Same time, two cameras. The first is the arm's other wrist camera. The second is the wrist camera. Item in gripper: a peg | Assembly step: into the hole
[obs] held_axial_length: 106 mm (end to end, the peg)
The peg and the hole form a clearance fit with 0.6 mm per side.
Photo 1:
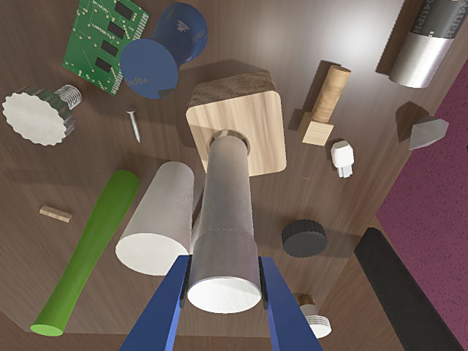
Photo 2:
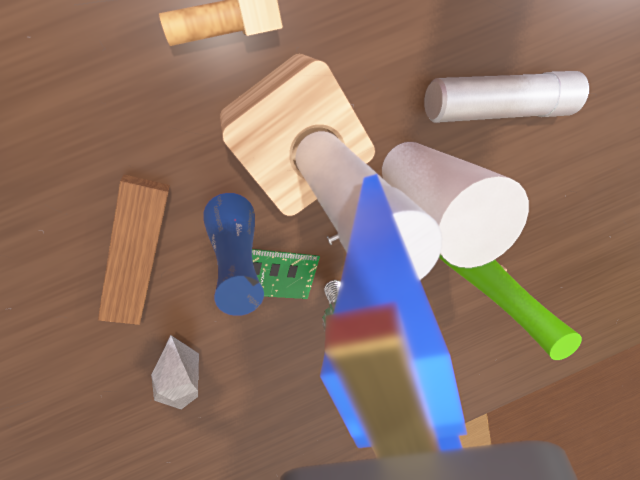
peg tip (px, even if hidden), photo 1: (228, 150)
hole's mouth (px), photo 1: (228, 148)
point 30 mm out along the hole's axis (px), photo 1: (227, 173)
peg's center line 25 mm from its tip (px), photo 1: (227, 171)
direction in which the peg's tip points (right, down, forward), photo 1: [0.00, -0.63, 0.78]
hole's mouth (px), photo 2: (318, 154)
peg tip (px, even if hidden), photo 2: (319, 155)
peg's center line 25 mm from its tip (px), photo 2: (331, 170)
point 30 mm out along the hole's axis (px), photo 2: (332, 171)
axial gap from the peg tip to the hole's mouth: 2.5 mm
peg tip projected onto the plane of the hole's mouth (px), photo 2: (318, 154)
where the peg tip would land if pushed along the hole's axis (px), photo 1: (228, 148)

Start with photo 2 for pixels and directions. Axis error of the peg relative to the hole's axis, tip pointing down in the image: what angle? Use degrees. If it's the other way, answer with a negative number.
0.0

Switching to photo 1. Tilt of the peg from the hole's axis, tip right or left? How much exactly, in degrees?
0.0 degrees
